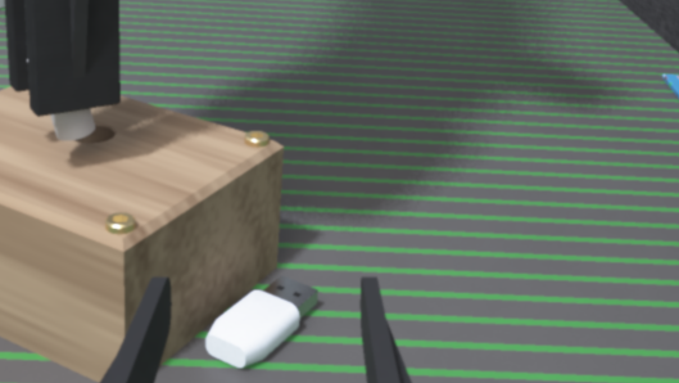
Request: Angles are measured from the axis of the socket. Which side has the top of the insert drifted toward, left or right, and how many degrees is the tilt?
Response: Left, 12°

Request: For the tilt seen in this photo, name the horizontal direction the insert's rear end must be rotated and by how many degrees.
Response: Right, 12°

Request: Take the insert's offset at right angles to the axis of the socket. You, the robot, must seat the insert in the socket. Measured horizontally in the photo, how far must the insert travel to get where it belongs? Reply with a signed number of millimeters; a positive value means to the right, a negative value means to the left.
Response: +4.0 mm

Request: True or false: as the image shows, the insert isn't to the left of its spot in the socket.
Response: False

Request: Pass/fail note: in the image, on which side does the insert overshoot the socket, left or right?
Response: Left

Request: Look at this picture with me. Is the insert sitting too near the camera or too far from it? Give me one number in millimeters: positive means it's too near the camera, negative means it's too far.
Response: +16.5 mm
